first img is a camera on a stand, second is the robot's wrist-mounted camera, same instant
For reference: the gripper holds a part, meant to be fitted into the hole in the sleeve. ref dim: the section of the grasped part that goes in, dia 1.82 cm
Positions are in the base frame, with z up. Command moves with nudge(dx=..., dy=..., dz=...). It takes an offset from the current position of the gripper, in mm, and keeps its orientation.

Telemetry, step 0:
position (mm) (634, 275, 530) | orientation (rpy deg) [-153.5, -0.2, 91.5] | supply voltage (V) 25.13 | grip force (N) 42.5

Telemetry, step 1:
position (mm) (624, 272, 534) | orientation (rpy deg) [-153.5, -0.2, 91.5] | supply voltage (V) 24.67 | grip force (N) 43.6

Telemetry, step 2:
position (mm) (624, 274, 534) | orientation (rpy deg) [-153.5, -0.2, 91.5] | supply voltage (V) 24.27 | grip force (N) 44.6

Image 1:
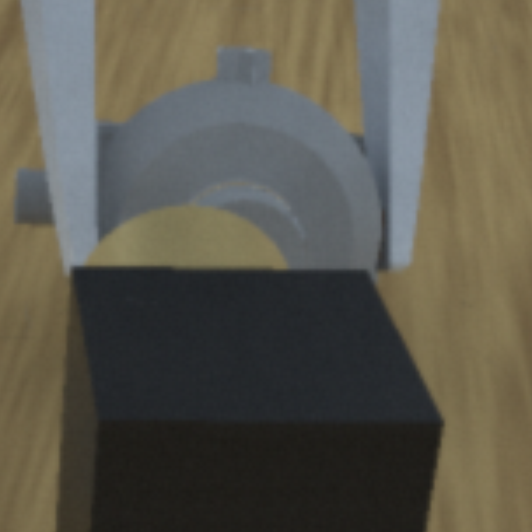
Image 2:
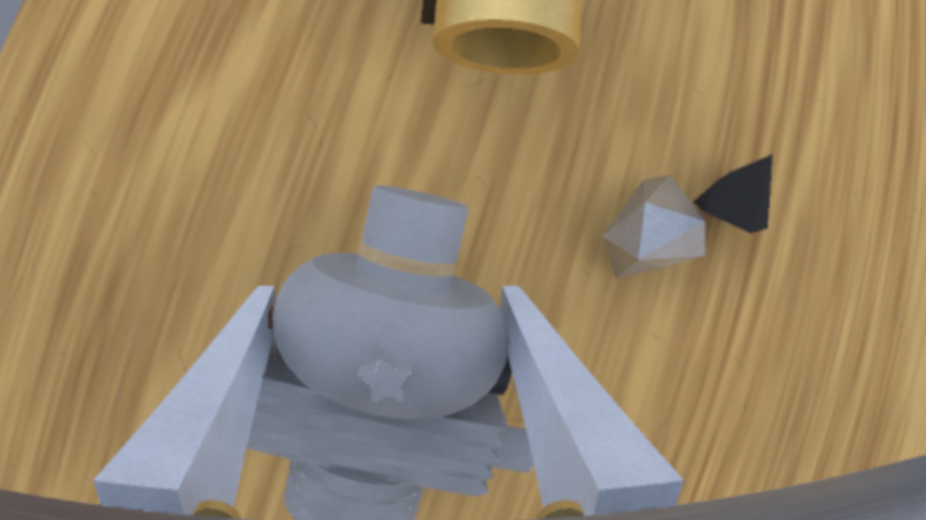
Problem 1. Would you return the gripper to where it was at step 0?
nudge(dx=10, dy=1, dz=-4)
